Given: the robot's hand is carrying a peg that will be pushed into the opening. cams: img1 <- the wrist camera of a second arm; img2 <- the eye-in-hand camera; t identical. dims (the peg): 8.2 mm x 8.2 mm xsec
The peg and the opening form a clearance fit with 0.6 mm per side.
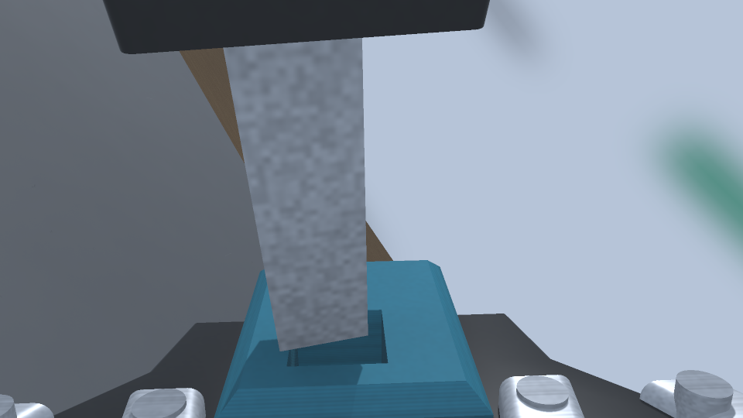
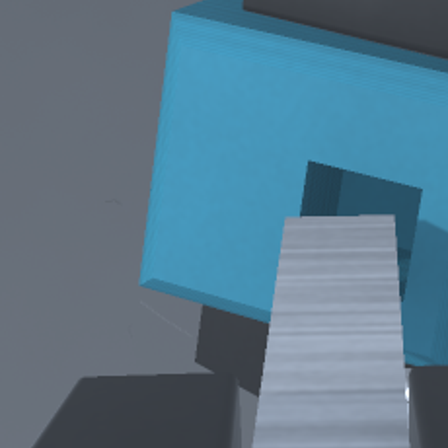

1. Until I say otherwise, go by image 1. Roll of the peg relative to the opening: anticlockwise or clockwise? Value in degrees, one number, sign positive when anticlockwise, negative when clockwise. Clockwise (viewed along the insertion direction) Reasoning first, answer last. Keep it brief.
Across its tip, its midline runs from (276, 317) to (359, 302)
Matched to the opening, that would run from (276, 311) to (360, 308)
So it's rolled about 10° anticlockwise
Final answer: 10

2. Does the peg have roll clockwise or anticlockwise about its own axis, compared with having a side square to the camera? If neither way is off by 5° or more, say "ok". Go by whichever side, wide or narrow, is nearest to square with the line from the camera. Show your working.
Across its tip, its midline runs from (276, 317) to (359, 302)
Square to the camera, that would run from (275, 315) to (359, 304)
So it's rolled about 3° anticlockwise
Final answer: ok

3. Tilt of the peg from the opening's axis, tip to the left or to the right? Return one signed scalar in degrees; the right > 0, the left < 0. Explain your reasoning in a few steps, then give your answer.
Tip at (318, 309)
20 mm back along its center line: (299, 132)
If it were straight, that would be at (308, 105)
The difference has a component of 8.1 px to the left
At about 12.61 px/mm, that's 8.1 / 12.61 = 0.6 mm
Its rear end leans asin(0.6 / 20) = 2° that way, so its tip points to the right
Final answer: 2

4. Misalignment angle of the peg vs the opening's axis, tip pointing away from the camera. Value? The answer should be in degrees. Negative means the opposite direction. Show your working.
If it were straight, the peg would be seen about 59° from end-on
It's seen about 41° from end-on
Its rear end leans 59 - 41 = 18° nearer to the camera, so its tip points further from the camera
Final answer: 18

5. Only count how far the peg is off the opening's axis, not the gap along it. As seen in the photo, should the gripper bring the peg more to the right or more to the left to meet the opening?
It should bring it more to the right.

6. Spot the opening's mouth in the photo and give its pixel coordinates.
(338, 335)

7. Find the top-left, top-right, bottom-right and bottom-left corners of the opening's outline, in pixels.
(295, 312), (381, 309), (388, 363), (286, 366)

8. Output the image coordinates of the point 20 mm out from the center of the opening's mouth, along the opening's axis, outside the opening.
(331, 140)

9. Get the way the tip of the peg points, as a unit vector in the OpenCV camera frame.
[0.01, 0.78, 0.63]

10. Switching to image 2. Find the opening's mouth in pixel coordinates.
(355, 231)

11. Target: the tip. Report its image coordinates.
(341, 266)

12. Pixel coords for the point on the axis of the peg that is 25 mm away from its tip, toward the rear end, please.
(335, 440)

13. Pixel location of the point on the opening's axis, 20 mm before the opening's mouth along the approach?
(260, 325)

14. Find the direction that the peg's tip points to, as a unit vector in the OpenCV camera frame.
[0.02, -0.26, 0.97]

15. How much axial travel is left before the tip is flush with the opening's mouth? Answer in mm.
3.2 mm

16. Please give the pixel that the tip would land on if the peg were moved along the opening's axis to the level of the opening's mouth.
(353, 253)

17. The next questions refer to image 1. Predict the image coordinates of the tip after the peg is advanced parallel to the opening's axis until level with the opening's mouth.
(319, 337)

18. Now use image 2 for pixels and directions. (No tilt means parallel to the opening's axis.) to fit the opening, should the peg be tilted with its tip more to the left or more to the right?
right

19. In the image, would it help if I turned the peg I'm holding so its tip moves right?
Yes
